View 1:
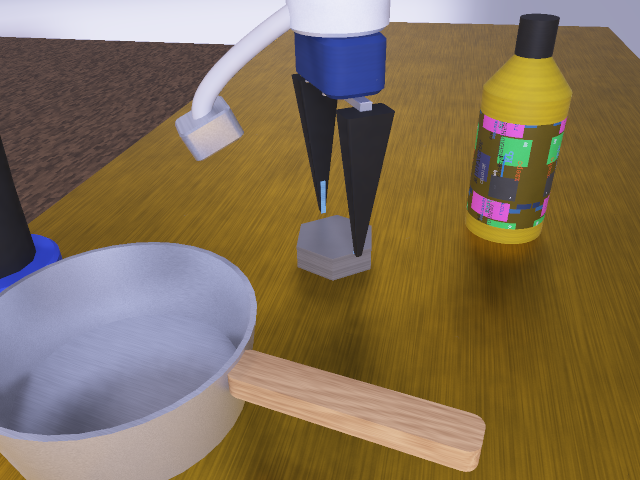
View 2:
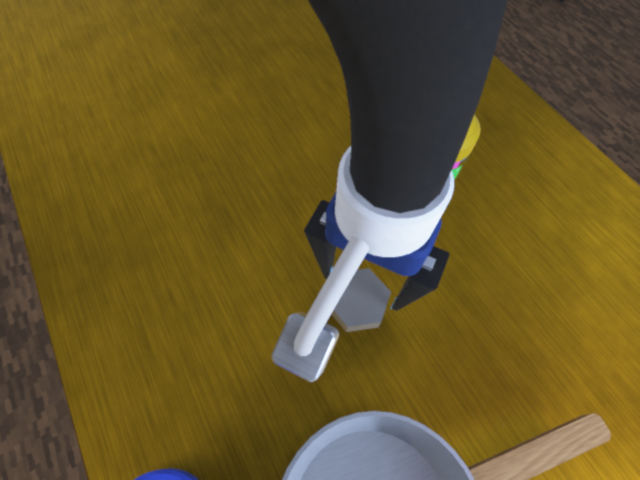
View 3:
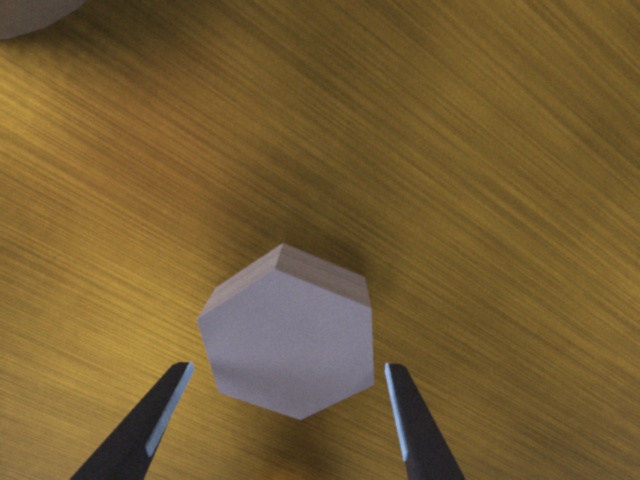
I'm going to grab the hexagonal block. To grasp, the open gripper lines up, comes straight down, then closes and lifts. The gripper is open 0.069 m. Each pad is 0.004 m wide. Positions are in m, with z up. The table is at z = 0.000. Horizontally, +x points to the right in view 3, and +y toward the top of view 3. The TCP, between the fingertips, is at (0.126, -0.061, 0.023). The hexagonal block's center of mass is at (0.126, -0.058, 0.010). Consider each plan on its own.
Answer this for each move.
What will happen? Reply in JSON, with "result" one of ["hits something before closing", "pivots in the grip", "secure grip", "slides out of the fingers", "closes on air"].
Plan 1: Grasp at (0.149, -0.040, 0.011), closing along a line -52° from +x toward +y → {"result": "slides out of the fingers"}
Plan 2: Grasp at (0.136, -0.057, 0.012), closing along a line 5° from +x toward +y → {"result": "hits something before closing"}
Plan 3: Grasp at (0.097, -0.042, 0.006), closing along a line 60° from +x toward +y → {"result": "slides out of the fingers"}
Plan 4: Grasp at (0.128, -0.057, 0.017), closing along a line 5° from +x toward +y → {"result": "secure grip"}
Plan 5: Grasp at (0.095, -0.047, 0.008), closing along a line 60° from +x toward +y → {"result": "slides out of the fingers"}
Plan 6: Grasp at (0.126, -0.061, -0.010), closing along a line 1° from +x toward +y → {"result": "hits something before closing"}
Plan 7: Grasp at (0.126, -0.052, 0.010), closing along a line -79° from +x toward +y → {"result": "hits something before closing"}
